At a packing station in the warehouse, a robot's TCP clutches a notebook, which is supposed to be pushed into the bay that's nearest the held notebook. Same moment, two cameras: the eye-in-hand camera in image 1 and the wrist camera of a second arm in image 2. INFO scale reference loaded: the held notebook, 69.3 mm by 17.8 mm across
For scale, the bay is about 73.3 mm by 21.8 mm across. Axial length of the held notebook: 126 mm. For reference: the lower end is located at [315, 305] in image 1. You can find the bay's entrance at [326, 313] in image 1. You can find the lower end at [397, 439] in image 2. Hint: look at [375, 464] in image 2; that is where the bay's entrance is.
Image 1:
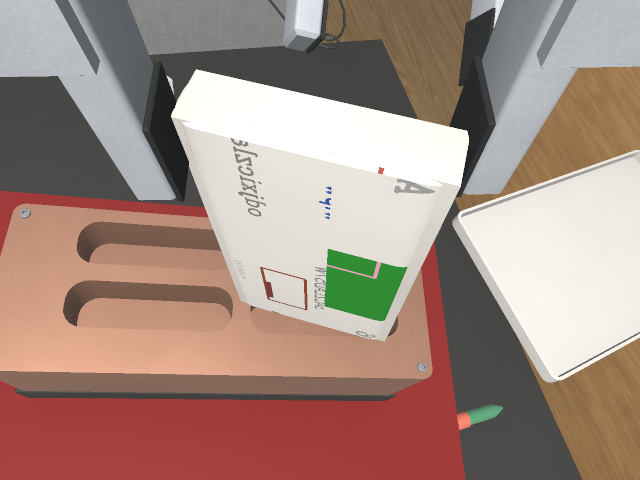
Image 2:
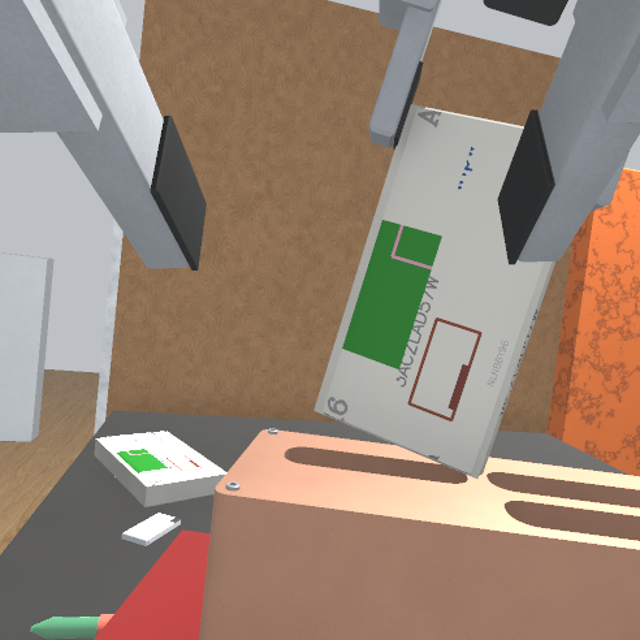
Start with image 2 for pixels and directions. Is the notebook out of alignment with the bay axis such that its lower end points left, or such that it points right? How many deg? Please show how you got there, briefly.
Lower end at [397, 439]
50 mm back along its center line: [436, 320]
If it were straight, that would be at [413, 314]
The difference has a component of 24.1 px right
At about 2.58 px/mm, that's 24.1 / 2.58 = 9.3 mm
Its rear end leans asin(9.3 / 50) = 11° that way, so its lower end points left
Answer: Left, 11°
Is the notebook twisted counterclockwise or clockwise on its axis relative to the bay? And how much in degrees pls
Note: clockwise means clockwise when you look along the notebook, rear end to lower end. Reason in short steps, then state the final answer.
Across its lower end, its midline runs from [322, 408] to [481, 474]
Matched to the bay, that would run from [316, 413] to [480, 465]
So it's rolled about 17° clockwise
Answer: Clockwise, 17°
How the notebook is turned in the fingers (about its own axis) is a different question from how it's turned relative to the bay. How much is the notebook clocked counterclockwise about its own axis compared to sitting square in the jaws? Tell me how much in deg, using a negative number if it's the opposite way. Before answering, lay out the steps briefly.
Across its lower end, its midline runs from [322, 408] to [481, 474]
Square in the fingers, that would run from [316, 413] to [480, 465]
So it's rolled about 17° clockwise
Answer: -17
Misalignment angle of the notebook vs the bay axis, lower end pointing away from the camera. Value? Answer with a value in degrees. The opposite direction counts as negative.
+1
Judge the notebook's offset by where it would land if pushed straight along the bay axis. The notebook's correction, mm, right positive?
-7.7 mm
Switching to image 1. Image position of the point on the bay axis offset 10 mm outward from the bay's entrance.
[330, 307]
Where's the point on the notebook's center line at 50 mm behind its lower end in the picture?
[315, 260]
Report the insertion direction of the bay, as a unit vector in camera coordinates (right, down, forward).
[-0.20, 0.42, 0.88]
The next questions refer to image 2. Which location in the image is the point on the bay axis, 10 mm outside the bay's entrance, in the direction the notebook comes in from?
[378, 439]
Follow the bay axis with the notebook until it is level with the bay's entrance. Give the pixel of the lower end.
[394, 467]
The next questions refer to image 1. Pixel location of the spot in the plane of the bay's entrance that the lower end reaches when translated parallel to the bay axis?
[310, 312]
